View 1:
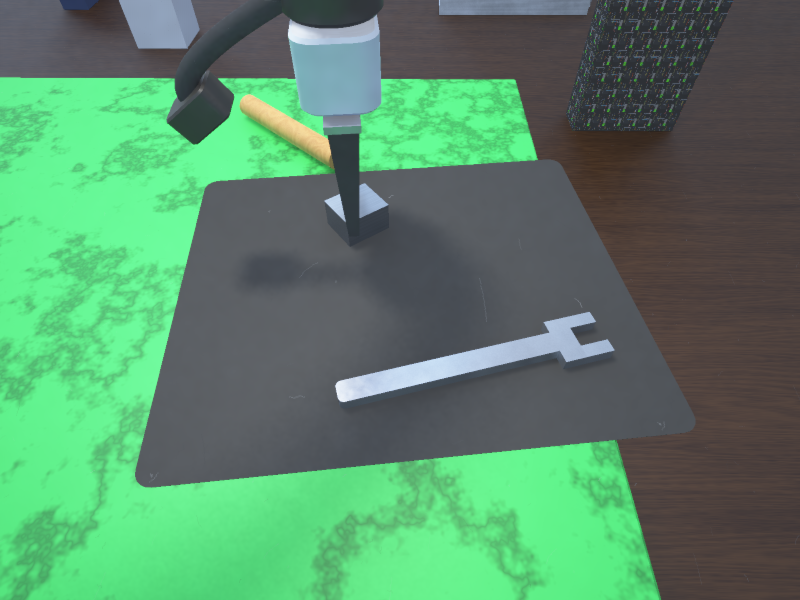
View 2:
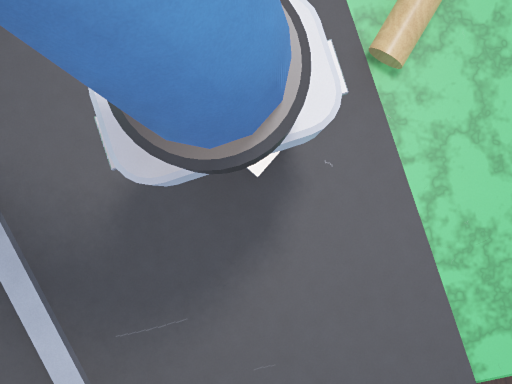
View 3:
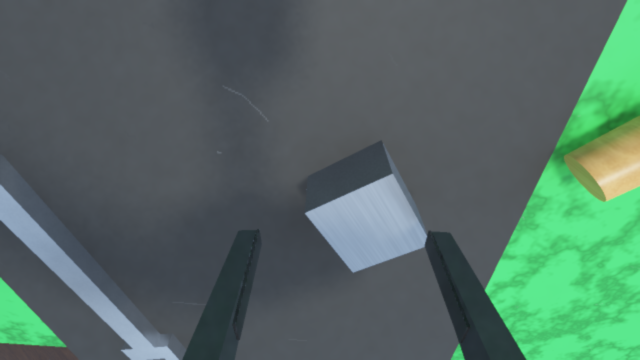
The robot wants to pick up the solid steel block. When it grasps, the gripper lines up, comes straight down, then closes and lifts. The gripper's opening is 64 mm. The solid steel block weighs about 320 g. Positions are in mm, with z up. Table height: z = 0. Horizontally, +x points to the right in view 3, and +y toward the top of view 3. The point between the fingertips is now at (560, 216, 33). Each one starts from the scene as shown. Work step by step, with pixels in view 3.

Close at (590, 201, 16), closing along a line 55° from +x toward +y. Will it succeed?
Open fingertips: (361, 270) and (460, 187)
Their height above the table: 16 mm
Way in: clear.
The fingers overlap it by 10 mm from their tips.
They meet a corner or a slope.
That's too steep for friction to hold.
Answer: No.

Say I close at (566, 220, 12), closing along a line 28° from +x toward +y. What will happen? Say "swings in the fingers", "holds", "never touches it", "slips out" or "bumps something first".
Open fingertips: (291, 219) and (426, 165)
Their height above the table: 12 mm
Way in: clear.
The fingers overlap it by 14 mm from their tips.
Width at the pads: 37 mm
Once gripped, the pads press on it head-on.
Weight: about 320 g
Center of mass: (366, 208), 9 mm horizontally from the middle of where it's gripped
The pads can hold that.
Answer: holds

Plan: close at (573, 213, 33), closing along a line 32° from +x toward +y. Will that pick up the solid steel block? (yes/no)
Open fingertips: (307, 269) and (455, 209)
Their height above the table: 33 mm
Way in: clear.
Between the pads: nothing. They close 7 mm short of it.
Answer: no

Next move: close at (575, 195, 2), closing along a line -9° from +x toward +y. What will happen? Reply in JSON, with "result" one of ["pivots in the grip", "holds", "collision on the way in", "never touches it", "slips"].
Open fingertips: (305, 213) and (428, 229)
Their height above the table: 2 mm
Way in: clear.
The fingers overlap it by 24 mm from their tips.
They meet a corner or a slope.
That's too steep for friction to hold.
Answer: {"result": "slips"}

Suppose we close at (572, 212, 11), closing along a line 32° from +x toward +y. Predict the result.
Open fingertips: (307, 234) and (434, 177)
Their height above the table: 11 mm
Way in: clear.
The fingers overlap it by 15 mm from their tips.
Width at the pads: 36 mm
Once gripped, the pads press on it head-on.
Weight: about 320 g
Center of mass: (366, 208), 1 mm horizontally from the middle of where it's gripped
The pads can hold that.
Answer: It's held firmly, and lifts cleanly.

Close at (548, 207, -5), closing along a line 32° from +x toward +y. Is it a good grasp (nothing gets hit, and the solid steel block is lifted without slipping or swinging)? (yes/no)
Open fingertips: (265, 219) and (372, 166)
Their height above the table: -5 mm
Way in: a finger hits the solid steel block at (378, 201).
Answer: no

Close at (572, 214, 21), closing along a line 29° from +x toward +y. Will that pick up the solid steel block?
Open fingertips: (304, 243) and (444, 190)
Their height above the table: 21 mm
Way in: clear.
The fingers overlap it by 5 mm from their tips.
Width at the pads: 37 mm
Once gripped, the pads press on it head-on.
Weight: about 320 g
Center of mass: (366, 208), 0 mm horizontally from the middle of where it's gripped
The pads can hold that.
Answer: Yes

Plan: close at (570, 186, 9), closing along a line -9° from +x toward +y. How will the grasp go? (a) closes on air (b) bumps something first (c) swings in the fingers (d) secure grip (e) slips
Open fingertips: (294, 235) and (417, 250)
Their height above the table: 9 mm
Way in: clear.
The fingers overlap it by 18 mm from their tips.
They meet a corner or a slope.
That's too steep for friction to hold.
Answer: e
